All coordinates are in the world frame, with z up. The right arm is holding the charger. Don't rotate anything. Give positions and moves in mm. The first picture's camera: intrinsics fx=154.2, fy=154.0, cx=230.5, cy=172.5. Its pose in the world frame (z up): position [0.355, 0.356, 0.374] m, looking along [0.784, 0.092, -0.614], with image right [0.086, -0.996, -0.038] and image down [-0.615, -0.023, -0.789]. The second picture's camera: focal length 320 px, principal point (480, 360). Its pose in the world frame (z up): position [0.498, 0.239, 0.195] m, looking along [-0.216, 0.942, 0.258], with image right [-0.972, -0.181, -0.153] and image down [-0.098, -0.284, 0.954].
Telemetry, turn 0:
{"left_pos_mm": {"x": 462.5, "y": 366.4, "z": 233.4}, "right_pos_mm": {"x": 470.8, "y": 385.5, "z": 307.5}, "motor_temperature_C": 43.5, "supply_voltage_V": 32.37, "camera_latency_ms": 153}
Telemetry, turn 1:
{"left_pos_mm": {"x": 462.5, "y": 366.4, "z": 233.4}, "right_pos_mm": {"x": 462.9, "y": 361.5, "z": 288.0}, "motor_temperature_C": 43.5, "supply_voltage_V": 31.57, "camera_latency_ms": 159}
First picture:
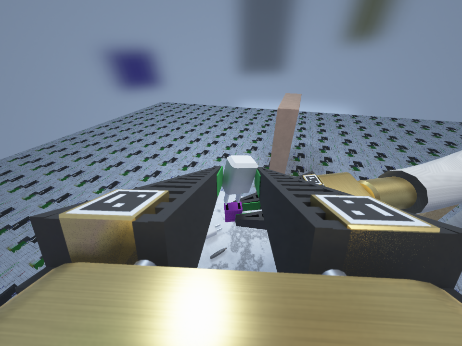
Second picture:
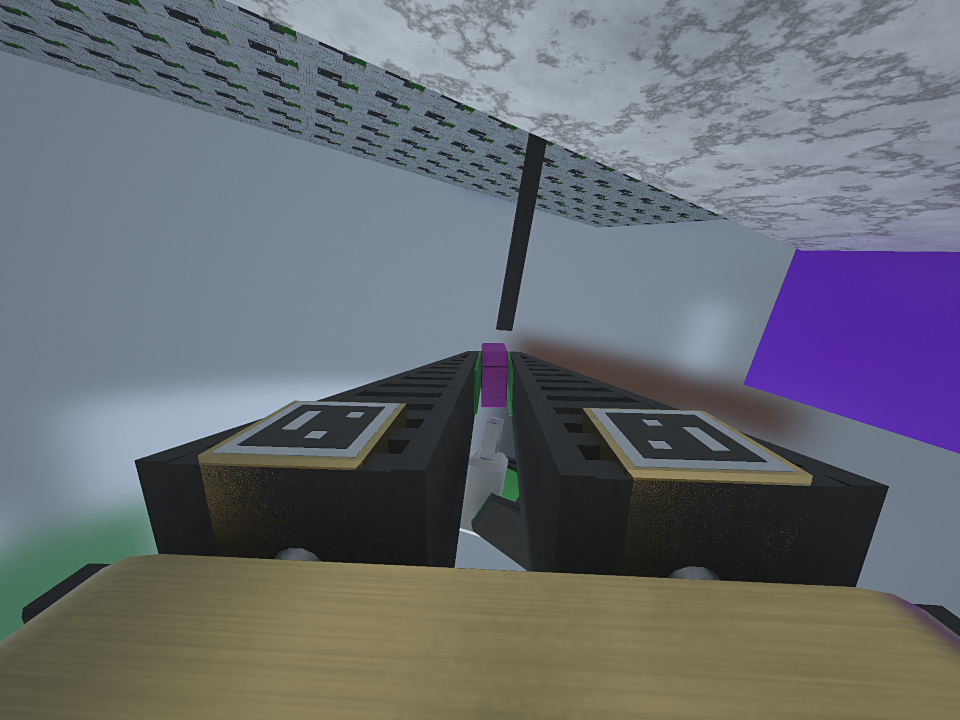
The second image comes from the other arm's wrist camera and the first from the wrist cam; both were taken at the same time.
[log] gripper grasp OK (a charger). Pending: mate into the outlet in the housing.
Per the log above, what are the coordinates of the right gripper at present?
{"x": 462.9, "y": 361.5, "z": 288.0}
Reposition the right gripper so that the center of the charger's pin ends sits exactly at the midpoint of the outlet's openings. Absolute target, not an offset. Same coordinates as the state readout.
{"x": 466.2, "y": 360.1, "z": 277.4}
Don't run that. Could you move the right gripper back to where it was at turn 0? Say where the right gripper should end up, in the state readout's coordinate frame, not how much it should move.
{"x": 470.8, "y": 385.5, "z": 307.5}
